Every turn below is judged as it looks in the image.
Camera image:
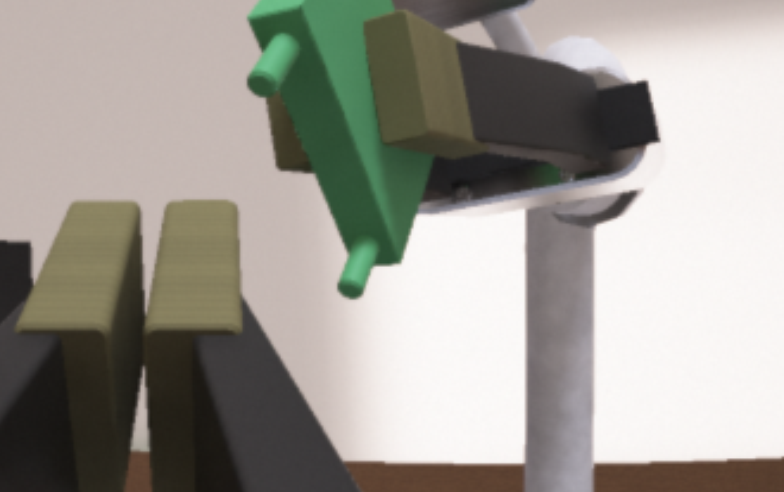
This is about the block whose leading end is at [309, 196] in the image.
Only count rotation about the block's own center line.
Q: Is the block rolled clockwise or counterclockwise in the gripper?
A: Clockwise
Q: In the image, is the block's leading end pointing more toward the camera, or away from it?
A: Toward
